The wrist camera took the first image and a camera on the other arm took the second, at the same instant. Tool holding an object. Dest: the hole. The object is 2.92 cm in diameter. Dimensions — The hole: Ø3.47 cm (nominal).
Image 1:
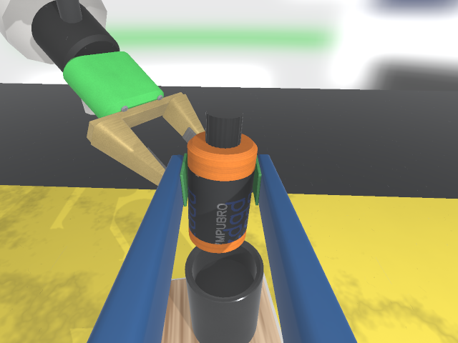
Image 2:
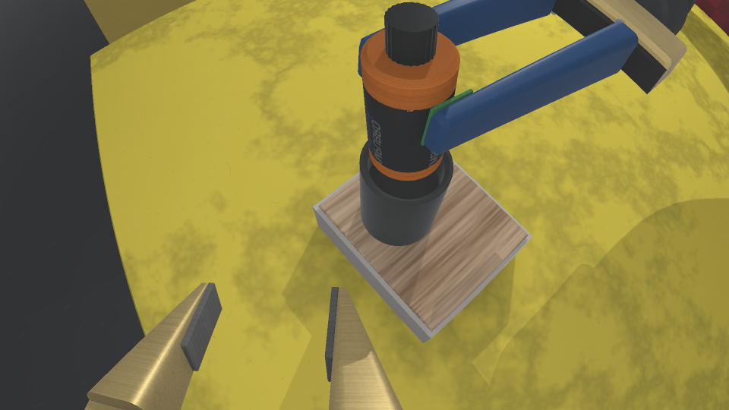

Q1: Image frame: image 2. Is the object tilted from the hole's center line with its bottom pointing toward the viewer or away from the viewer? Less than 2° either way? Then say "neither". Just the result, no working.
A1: neither
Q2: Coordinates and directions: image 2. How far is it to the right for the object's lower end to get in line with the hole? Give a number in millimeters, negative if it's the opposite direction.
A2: 1.2
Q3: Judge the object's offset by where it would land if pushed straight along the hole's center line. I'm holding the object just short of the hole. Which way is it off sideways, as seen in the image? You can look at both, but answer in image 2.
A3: Left.
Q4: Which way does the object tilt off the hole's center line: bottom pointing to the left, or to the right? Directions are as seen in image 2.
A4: right
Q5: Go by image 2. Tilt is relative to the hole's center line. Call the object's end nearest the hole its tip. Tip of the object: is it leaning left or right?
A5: Right.
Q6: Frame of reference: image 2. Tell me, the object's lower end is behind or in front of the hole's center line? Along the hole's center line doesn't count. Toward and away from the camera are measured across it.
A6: in front
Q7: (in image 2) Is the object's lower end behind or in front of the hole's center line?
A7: in front
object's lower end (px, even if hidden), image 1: (217, 233)
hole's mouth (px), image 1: (224, 264)
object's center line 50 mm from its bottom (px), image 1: (222, 145)
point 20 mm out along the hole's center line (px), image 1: (224, 238)
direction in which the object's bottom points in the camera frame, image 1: [-0.07, 0.86, 0.50]
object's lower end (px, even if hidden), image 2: (406, 151)
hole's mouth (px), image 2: (407, 162)
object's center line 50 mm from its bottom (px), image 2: (410, 54)
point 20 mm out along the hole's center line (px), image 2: (411, 135)
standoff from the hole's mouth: 17.6 mm
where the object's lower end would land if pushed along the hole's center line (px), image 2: (402, 173)
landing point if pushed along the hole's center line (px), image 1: (217, 256)
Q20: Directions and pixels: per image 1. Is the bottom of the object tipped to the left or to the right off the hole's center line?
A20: left
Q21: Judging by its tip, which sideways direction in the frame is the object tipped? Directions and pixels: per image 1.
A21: Left
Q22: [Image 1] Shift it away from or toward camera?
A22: Toward
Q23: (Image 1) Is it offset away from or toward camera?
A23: Away
